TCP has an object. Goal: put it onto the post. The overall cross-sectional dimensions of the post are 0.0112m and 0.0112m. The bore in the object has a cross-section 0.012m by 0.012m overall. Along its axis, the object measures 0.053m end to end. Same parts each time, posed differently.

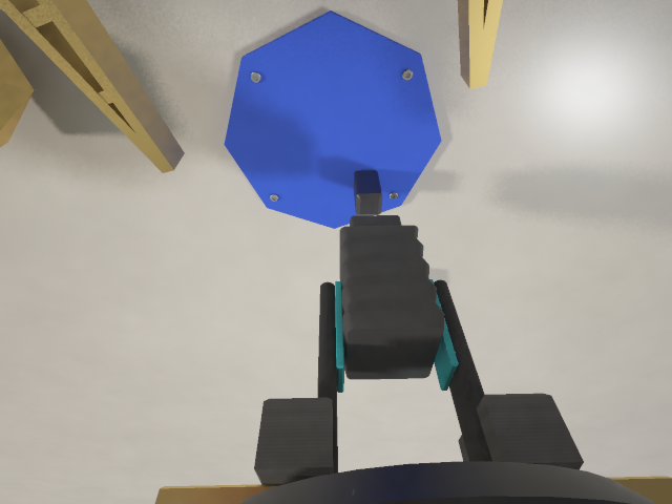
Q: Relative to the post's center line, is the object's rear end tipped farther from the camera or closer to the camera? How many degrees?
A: 0.0°

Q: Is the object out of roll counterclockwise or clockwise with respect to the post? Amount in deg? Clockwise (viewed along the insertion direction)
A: 0.0°

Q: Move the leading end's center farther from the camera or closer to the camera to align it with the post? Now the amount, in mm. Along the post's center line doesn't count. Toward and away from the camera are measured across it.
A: 0 mm

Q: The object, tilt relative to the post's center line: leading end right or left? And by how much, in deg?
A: 0.0°

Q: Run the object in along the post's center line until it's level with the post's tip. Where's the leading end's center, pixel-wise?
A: (369, 206)

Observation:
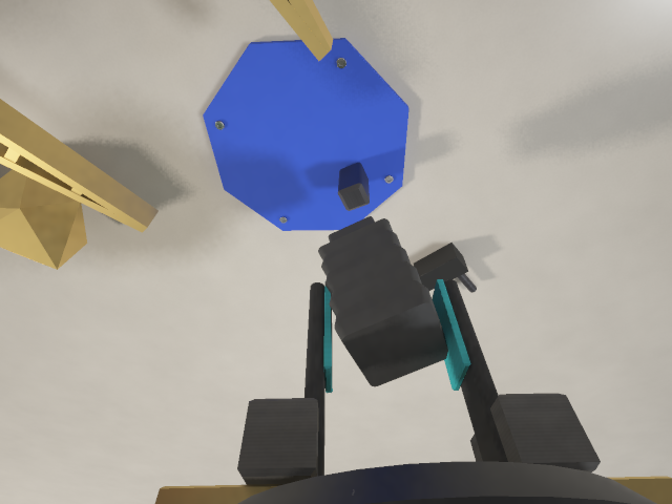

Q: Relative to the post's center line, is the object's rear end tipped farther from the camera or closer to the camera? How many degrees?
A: 5.2° closer

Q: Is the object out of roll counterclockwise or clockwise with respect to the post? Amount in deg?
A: 2.3° clockwise

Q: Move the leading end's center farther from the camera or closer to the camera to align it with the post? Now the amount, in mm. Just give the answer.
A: 7 mm closer

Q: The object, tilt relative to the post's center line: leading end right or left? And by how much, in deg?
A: 11.7° left

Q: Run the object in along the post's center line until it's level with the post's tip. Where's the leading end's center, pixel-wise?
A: (357, 213)

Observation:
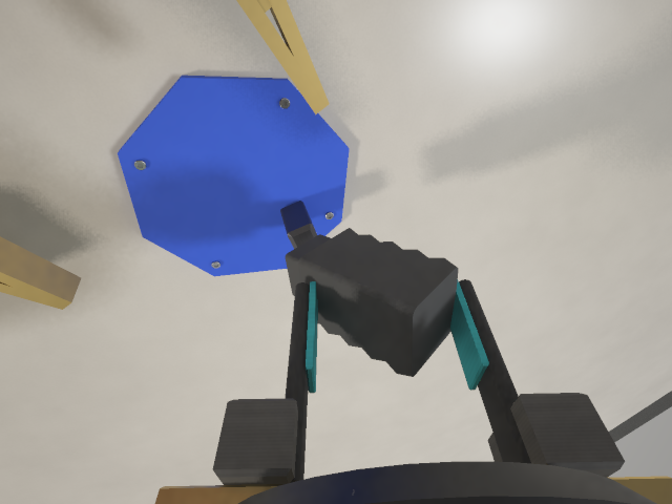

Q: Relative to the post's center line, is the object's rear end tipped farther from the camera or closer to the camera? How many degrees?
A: 2.5° closer

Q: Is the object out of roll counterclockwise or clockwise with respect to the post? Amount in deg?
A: 16.6° clockwise

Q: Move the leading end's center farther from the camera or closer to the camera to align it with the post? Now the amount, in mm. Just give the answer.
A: 1 mm farther

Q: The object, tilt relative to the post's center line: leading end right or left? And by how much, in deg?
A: 33.7° left

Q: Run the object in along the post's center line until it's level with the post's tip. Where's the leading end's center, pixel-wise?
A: (298, 241)

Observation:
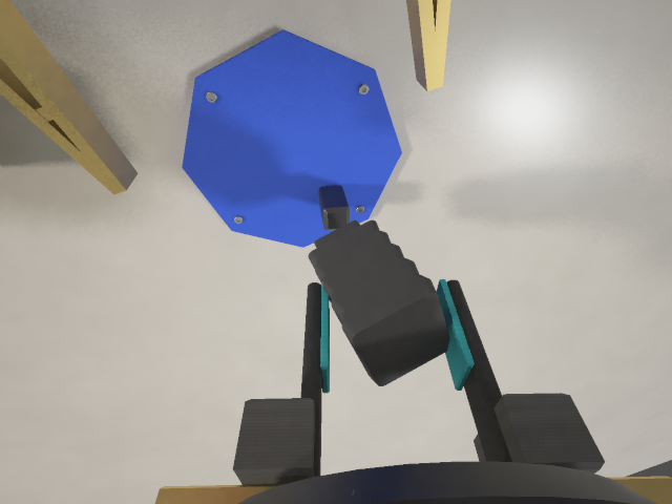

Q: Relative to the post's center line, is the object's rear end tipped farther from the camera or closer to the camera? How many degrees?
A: 4.0° closer

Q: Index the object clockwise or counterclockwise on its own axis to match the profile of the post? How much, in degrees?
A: 19.6° clockwise

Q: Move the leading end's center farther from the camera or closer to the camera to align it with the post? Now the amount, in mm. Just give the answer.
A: 3 mm closer

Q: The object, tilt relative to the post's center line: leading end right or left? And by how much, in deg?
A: 11.2° left

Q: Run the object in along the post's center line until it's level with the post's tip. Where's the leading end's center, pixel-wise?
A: (337, 227)

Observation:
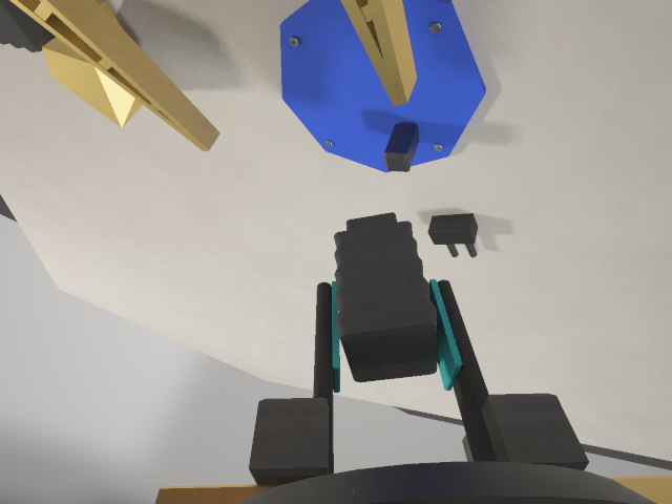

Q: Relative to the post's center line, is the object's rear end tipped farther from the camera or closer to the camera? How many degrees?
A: 22.4° closer

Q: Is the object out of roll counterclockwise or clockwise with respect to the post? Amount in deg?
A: 1.0° clockwise

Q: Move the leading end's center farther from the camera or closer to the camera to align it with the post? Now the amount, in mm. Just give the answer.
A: 4 mm farther

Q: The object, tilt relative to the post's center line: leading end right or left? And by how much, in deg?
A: 17.1° left

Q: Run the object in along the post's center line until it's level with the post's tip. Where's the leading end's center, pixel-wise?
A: (399, 159)

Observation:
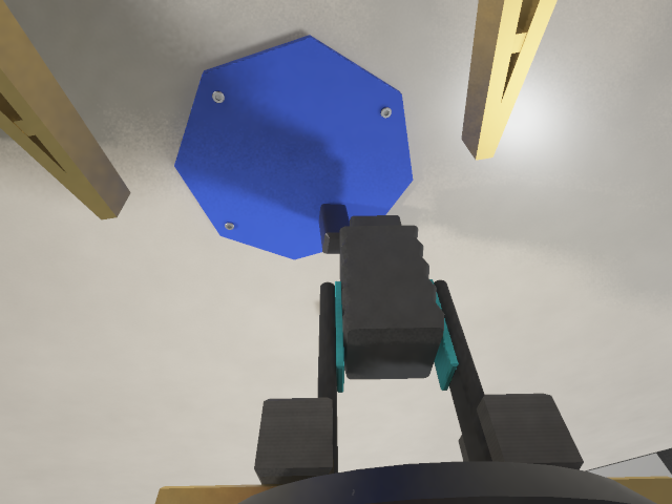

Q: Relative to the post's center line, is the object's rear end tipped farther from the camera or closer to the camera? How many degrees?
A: 1.9° closer

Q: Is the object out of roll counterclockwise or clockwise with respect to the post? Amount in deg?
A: 8.2° counterclockwise

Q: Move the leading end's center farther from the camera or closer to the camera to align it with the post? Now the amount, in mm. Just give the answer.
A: 3 mm farther

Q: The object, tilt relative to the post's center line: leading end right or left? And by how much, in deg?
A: 5.5° right

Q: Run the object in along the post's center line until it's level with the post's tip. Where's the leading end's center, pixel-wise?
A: (372, 232)

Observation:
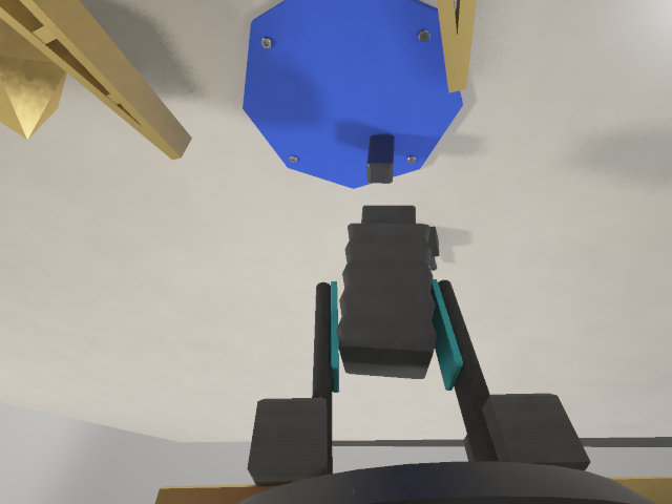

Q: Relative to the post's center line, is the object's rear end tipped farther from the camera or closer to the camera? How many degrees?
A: 1.5° farther

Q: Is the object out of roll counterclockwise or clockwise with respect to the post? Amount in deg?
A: 0.7° counterclockwise

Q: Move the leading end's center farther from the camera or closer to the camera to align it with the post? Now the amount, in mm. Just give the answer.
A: 4 mm farther

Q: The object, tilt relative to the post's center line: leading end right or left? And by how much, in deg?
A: 0.9° left

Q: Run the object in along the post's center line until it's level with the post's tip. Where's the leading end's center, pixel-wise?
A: (390, 169)

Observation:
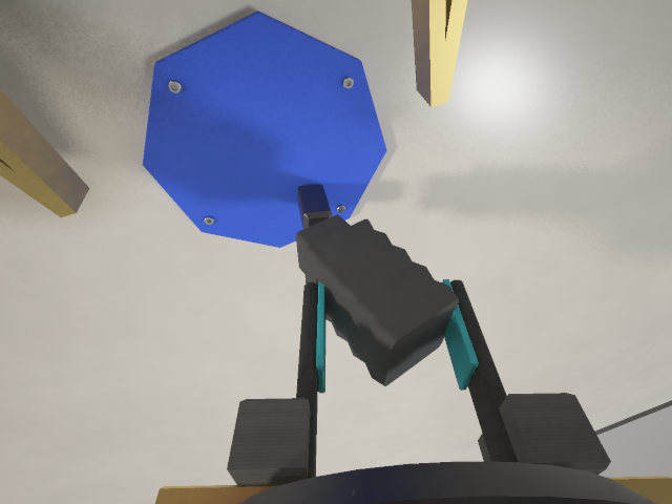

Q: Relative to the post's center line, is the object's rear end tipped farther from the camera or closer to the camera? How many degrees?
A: 5.9° farther

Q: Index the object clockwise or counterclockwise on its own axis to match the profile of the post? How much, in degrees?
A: 2.7° clockwise

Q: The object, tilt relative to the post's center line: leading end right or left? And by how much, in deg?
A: 23.3° left

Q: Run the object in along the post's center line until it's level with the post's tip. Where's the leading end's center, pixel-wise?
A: (314, 226)
